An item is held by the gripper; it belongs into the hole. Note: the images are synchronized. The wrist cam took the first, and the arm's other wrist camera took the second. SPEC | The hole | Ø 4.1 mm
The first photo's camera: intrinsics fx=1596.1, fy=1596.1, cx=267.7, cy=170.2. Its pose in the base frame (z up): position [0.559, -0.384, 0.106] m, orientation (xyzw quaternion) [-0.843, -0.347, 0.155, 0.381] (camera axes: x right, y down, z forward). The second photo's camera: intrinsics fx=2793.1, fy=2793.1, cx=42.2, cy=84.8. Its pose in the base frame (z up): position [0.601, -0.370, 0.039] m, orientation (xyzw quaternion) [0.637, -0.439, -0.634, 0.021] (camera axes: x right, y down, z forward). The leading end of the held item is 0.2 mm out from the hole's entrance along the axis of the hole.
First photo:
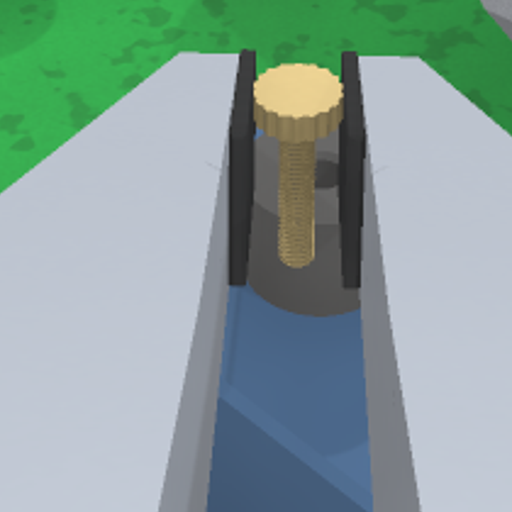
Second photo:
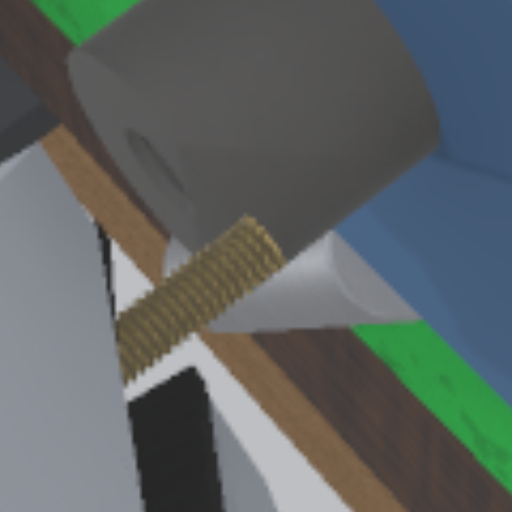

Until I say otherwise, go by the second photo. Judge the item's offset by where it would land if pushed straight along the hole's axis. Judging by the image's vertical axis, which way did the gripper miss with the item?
Down

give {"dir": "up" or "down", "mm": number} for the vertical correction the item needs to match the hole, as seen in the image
{"dir": "up", "mm": 5.5}

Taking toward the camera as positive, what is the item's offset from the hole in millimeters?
10.1 mm

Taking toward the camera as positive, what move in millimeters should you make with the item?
-10.1 mm
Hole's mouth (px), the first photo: (321, 169)
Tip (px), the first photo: (296, 256)
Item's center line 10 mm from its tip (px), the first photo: (297, 164)
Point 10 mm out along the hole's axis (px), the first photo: (324, 82)
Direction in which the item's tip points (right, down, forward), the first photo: [0.01, 0.78, 0.63]
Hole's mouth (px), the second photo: (159, 172)
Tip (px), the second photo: (266, 240)
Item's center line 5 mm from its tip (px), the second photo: (177, 307)
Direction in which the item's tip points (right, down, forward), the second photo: [0.79, -0.59, 0.16]
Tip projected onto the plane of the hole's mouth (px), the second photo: (269, 237)
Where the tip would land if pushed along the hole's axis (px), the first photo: (296, 257)
